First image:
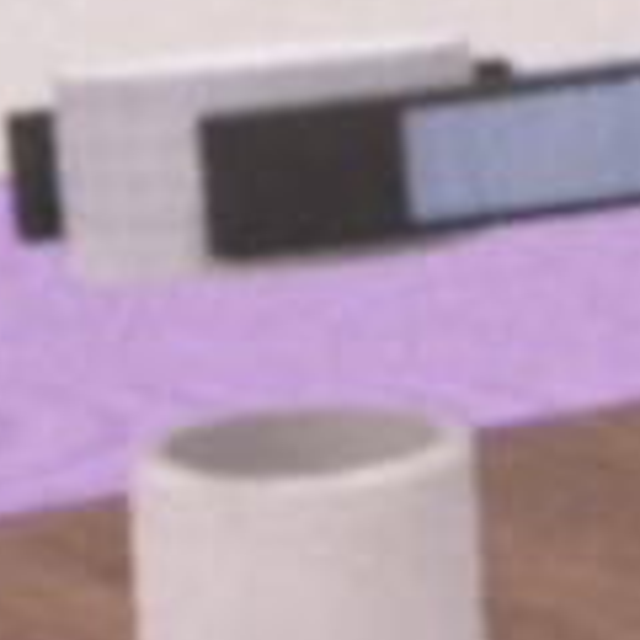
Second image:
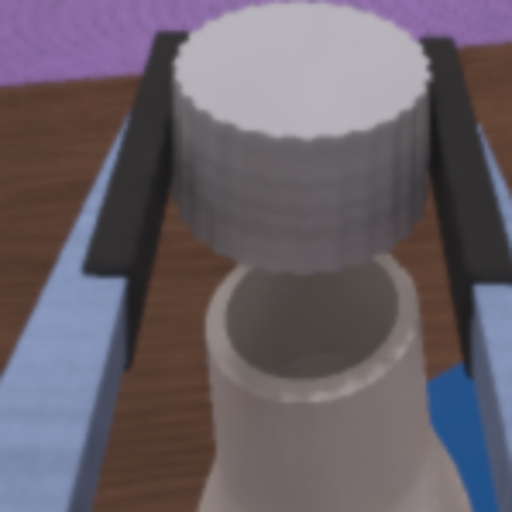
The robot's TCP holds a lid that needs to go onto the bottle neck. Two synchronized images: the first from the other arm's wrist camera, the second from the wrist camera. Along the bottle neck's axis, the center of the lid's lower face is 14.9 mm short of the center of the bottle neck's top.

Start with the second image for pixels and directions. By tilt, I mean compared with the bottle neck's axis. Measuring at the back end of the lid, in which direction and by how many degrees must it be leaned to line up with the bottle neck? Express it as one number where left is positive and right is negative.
+6.2°
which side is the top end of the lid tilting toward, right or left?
right
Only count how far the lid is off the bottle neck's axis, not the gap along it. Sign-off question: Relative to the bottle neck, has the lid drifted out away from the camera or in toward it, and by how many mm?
Out away from the camera, 1.1 mm
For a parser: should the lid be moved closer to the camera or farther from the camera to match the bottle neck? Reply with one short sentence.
It should be moved closer to the camera.
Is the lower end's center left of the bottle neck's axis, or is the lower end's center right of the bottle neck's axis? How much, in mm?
0.0 mm
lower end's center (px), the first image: (279, 251)
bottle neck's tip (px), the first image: (301, 441)
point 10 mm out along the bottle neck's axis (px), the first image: (295, 312)
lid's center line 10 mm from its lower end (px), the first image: (267, 119)
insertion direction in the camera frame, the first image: [0.04, 0.99, 0.12]
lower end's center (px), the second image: (300, 180)
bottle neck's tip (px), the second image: (311, 306)
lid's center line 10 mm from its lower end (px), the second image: (301, 100)
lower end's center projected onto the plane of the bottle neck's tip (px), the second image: (310, 299)
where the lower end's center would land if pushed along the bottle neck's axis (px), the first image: (289, 443)
